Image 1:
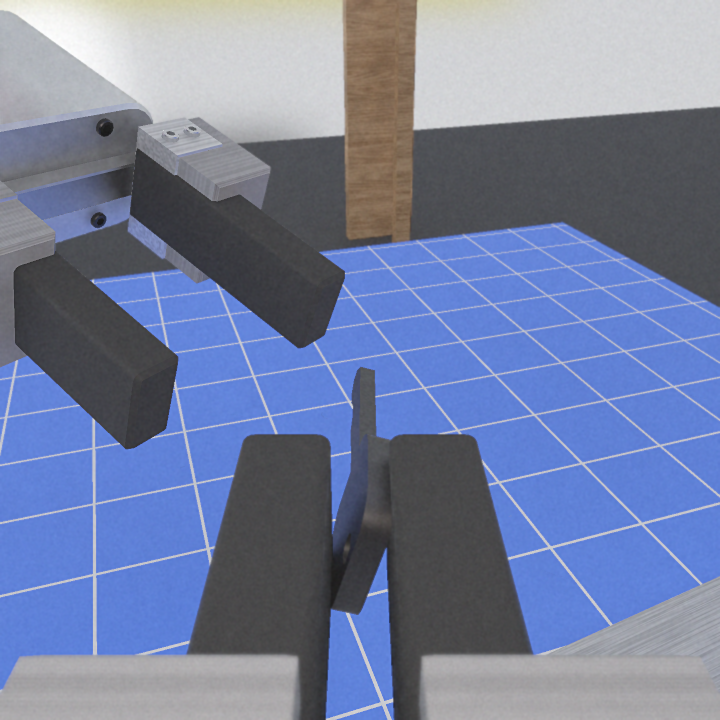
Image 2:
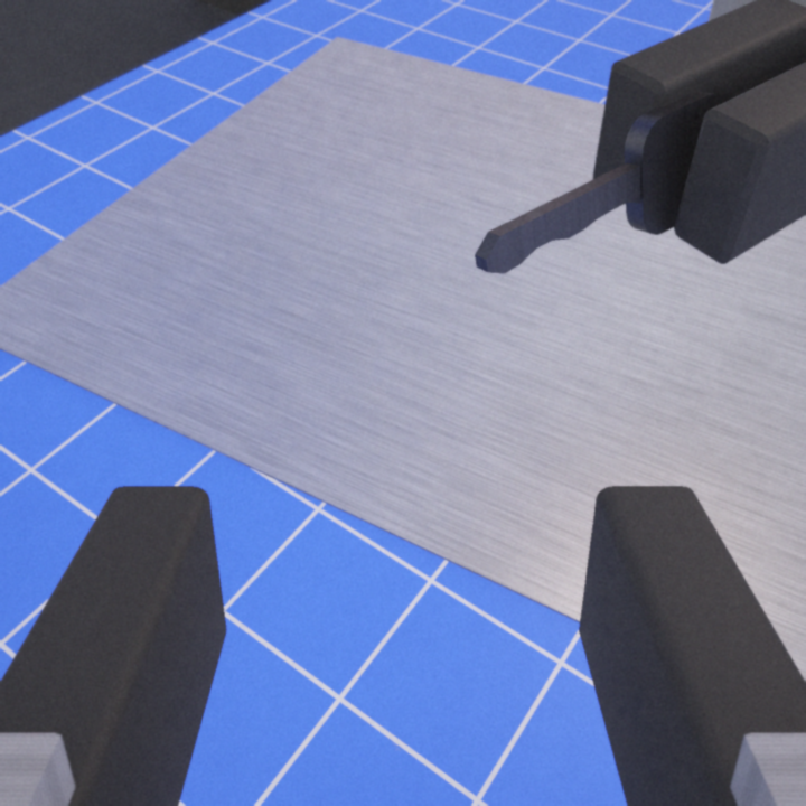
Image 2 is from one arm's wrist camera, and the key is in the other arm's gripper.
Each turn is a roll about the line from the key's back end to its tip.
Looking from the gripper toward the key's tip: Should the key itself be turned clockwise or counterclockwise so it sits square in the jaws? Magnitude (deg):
Counterclockwise, 16°
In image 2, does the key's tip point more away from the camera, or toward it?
Toward
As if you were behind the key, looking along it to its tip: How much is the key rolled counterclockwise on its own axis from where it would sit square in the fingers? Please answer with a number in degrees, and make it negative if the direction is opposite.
-16
